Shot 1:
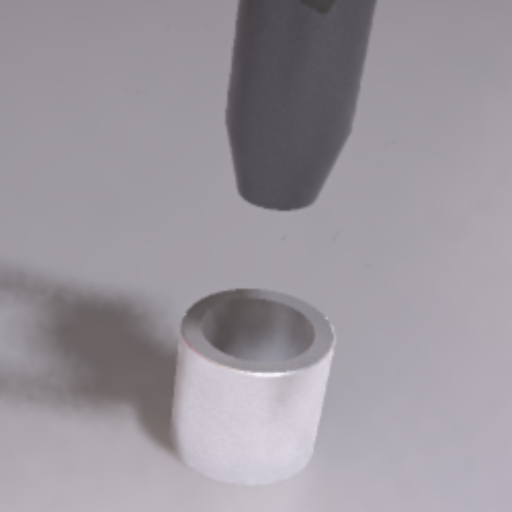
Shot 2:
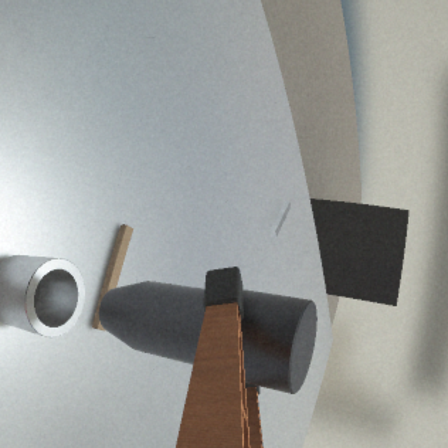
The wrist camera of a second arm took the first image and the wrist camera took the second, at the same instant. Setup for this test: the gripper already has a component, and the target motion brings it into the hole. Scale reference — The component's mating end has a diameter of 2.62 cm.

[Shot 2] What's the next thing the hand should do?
It's lined up and straight, so slide it straight in.
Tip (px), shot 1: (277, 190)
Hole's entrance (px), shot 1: (257, 329)
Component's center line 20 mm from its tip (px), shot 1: (291, 102)
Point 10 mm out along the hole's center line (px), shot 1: (263, 292)
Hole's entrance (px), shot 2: (57, 298)
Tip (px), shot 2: (114, 310)
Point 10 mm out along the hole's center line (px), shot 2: (71, 301)
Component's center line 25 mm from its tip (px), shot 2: (165, 320)
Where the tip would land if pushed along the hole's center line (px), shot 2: (56, 298)
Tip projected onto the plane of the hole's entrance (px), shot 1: (257, 329)
